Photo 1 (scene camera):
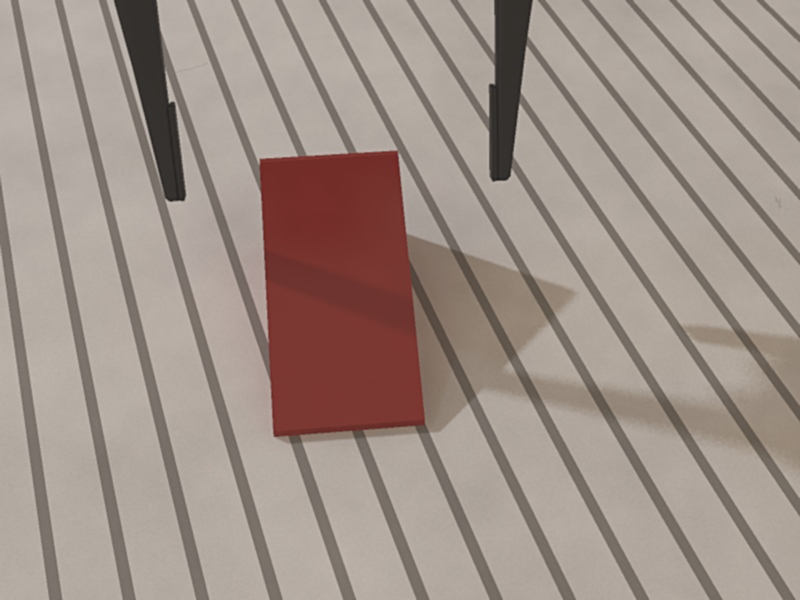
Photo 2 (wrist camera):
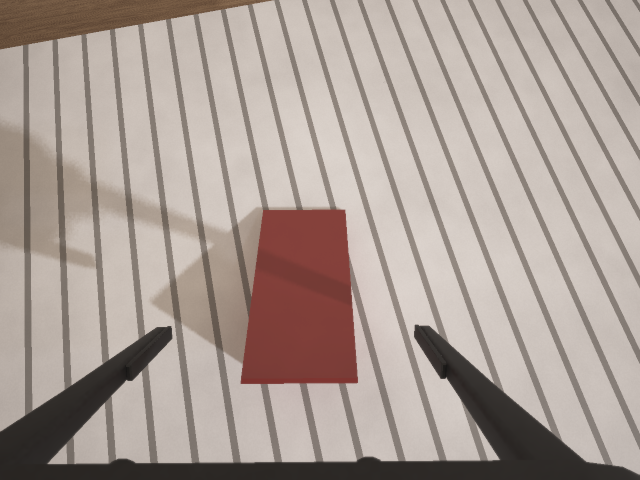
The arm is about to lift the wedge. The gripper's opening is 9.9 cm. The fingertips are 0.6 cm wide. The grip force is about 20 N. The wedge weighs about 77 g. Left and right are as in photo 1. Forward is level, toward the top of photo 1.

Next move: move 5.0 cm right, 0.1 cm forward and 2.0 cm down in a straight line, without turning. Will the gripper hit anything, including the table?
Yes.
